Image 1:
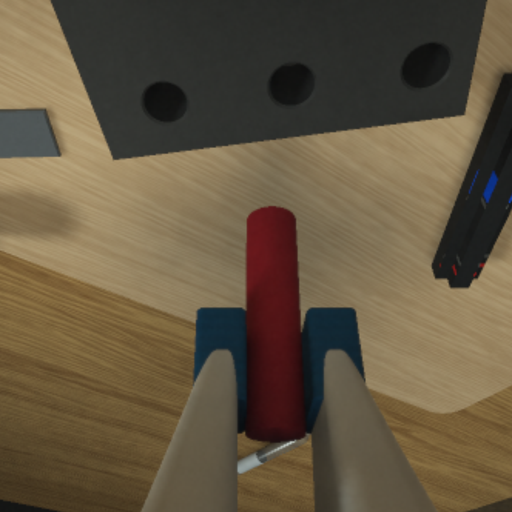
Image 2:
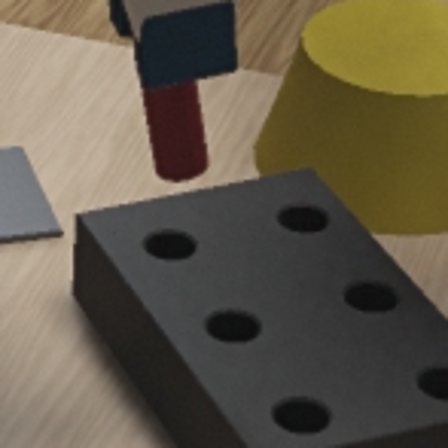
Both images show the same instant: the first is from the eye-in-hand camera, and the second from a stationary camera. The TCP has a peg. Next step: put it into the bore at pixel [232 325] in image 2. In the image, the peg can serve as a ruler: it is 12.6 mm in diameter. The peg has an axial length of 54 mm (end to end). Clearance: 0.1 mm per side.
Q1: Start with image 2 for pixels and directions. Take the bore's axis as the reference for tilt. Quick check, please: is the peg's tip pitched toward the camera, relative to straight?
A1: No

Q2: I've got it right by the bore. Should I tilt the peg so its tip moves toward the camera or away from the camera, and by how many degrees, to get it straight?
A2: Tip toward the camera, 3°

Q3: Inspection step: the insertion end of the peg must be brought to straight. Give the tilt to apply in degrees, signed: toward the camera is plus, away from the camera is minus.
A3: 3°

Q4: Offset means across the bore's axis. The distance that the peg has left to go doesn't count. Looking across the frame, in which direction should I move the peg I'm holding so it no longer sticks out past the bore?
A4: To the right.

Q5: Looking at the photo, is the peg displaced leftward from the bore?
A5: Yes

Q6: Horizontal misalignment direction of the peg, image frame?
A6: left

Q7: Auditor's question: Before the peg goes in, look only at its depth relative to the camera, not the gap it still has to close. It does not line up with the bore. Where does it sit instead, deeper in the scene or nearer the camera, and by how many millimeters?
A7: Deeper in the scene, 2.2 mm

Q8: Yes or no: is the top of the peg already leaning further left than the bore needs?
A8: yes
